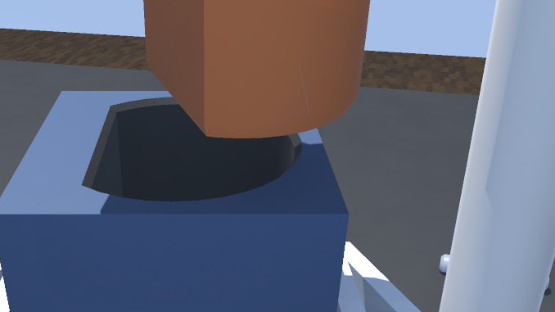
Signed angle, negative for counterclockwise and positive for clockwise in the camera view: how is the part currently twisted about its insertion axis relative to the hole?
-19°

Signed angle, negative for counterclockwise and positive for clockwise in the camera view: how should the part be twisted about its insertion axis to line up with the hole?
19°

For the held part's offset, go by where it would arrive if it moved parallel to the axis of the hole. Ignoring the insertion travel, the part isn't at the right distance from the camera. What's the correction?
Move it farther from the camera.

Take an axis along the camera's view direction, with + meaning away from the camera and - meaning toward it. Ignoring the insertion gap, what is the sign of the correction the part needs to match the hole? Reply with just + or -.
+

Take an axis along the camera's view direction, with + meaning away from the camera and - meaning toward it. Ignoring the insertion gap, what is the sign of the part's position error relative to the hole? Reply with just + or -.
-

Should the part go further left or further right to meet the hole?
left

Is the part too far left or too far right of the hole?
right

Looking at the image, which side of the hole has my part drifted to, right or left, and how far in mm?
Right, 8.3 mm
